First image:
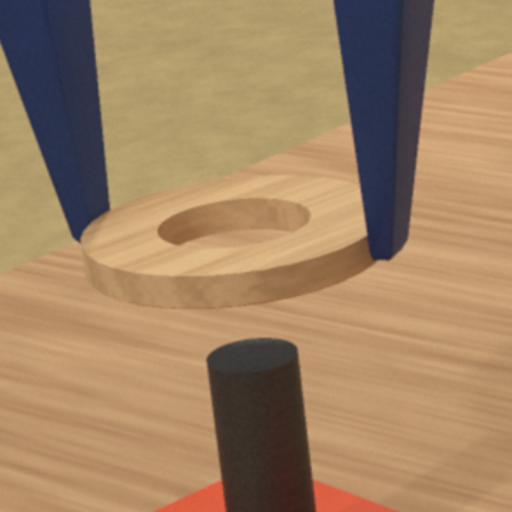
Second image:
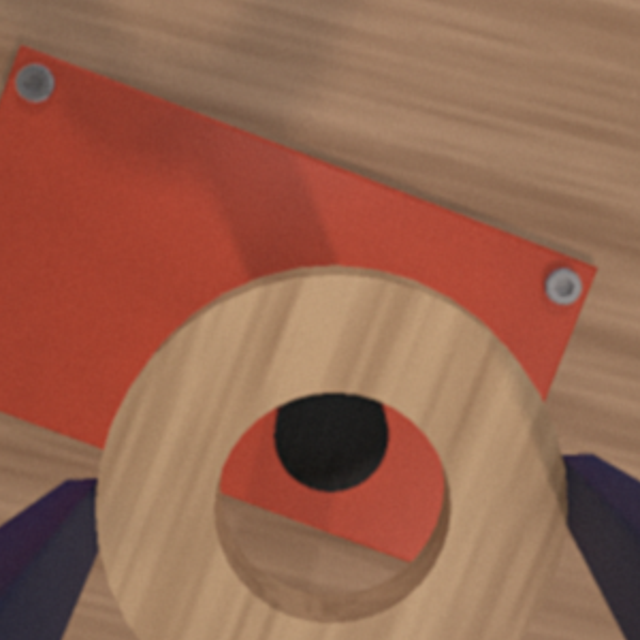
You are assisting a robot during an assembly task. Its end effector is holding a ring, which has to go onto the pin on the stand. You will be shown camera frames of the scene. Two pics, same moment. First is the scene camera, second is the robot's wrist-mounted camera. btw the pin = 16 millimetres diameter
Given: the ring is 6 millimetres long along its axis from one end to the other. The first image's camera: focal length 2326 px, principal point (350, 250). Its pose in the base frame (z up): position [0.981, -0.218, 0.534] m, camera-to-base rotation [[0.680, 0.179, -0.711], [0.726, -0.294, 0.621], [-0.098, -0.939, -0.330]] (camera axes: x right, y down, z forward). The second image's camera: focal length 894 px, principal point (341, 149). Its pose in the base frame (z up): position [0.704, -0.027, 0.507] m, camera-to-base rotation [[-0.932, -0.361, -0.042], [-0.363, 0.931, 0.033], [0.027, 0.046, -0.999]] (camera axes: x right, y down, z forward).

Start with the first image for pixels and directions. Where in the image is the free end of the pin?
(252, 355)

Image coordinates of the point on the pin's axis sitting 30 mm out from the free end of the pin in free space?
(232, 190)

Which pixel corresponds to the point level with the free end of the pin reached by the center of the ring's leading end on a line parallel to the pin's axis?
(250, 357)

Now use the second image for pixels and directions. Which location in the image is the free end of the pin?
(331, 435)

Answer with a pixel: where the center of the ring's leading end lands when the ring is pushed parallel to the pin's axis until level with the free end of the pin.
(330, 428)

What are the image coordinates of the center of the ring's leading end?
(332, 486)

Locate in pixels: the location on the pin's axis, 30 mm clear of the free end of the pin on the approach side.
(336, 540)

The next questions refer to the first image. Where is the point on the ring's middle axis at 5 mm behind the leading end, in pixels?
(234, 226)

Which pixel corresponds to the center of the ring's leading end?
(237, 254)

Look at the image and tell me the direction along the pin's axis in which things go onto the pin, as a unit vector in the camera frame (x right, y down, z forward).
[0.10, 0.94, 0.33]

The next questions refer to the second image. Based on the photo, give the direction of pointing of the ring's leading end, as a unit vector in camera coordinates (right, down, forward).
[-0.03, -0.05, 1.00]

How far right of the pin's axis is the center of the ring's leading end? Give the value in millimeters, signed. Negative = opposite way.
-0.2

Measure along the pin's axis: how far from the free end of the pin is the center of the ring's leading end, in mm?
18.9 mm

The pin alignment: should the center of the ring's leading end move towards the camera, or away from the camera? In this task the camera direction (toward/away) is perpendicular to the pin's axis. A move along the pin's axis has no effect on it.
away

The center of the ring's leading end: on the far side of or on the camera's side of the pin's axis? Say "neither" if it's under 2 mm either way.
neither
